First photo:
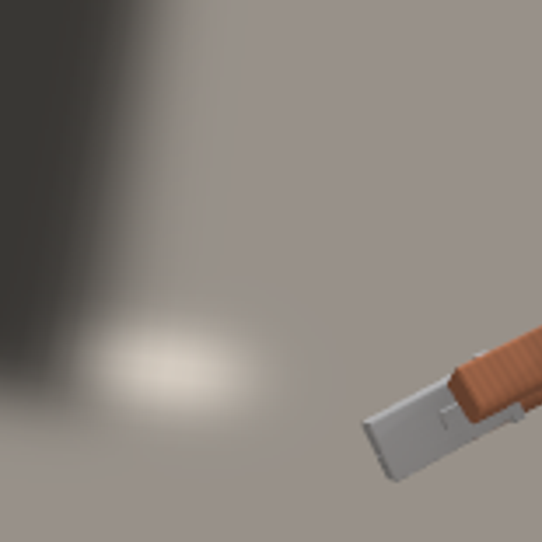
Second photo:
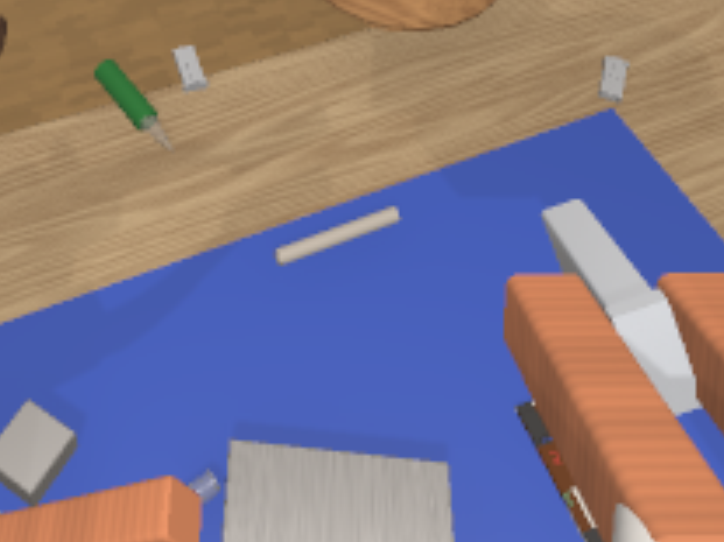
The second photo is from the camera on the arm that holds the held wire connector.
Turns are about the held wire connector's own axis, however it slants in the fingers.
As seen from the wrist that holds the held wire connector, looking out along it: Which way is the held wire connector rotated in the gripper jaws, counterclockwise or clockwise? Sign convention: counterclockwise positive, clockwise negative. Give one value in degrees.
22
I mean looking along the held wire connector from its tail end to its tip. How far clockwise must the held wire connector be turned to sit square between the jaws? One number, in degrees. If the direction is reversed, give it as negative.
22
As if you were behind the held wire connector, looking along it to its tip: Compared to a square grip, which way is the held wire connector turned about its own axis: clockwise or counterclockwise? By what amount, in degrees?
22° counterclockwise
